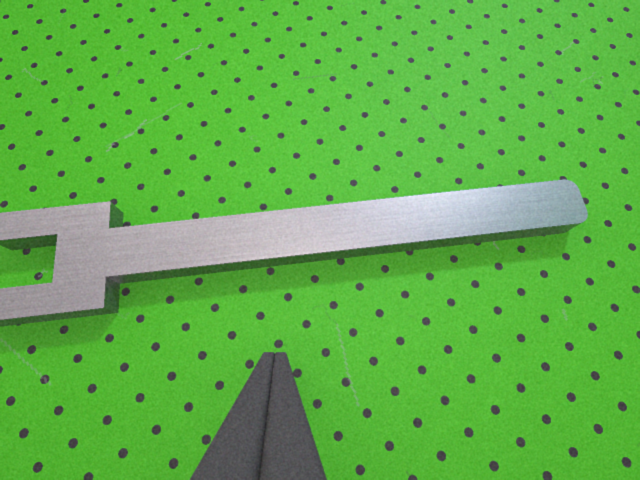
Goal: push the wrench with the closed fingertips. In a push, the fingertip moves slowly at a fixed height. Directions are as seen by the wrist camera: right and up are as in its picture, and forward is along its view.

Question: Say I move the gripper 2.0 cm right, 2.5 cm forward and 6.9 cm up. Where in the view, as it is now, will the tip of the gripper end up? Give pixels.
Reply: [339, 151]

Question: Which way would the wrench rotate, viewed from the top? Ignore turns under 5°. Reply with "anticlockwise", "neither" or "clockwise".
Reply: anticlockwise
